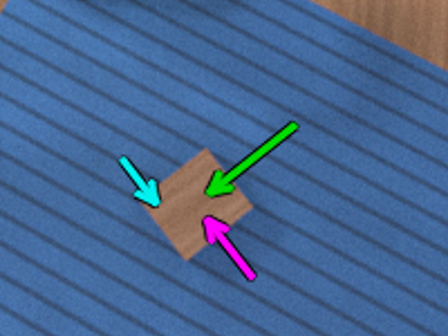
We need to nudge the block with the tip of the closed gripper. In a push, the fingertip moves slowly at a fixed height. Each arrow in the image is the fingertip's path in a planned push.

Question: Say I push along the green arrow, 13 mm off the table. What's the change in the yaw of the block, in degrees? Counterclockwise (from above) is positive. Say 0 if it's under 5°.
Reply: 0
